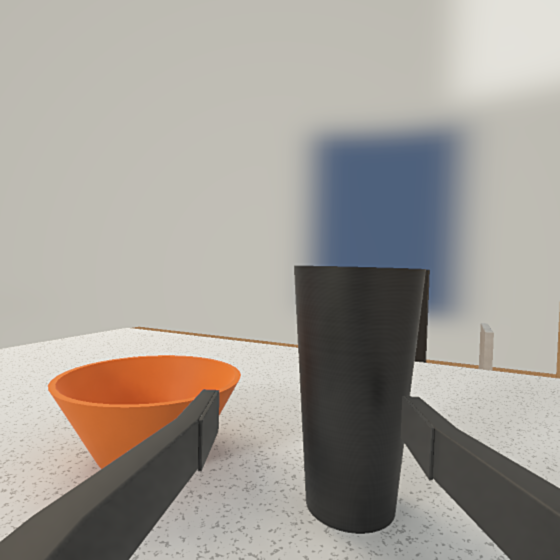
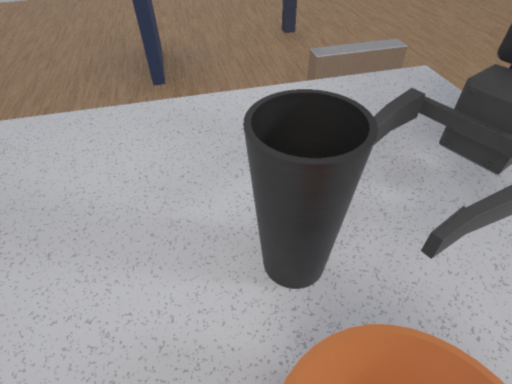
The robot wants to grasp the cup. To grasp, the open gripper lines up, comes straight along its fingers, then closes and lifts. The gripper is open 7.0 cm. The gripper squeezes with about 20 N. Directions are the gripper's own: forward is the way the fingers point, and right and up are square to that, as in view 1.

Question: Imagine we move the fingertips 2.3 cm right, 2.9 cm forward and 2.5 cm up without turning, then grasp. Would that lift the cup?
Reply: Yes.

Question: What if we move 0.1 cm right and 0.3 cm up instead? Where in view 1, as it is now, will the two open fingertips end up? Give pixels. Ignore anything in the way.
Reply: (221, 402) and (402, 408)

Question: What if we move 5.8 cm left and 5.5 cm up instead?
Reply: (73, 263) and (254, 268)

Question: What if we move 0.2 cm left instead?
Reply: (214, 410) and (396, 416)

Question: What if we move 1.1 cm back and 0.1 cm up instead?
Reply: (213, 419) and (410, 426)
